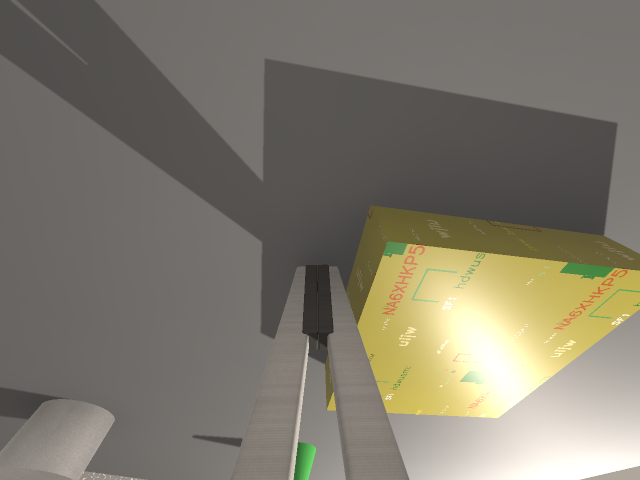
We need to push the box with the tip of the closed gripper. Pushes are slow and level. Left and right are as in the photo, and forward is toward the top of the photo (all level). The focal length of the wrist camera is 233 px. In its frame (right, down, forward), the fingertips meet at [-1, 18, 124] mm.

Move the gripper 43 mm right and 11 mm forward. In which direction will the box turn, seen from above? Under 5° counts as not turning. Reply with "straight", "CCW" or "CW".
CW

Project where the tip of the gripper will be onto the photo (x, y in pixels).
[401, 255]

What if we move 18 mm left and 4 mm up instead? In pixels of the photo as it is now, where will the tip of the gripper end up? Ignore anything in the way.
[283, 279]

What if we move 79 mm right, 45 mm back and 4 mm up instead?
[444, 330]
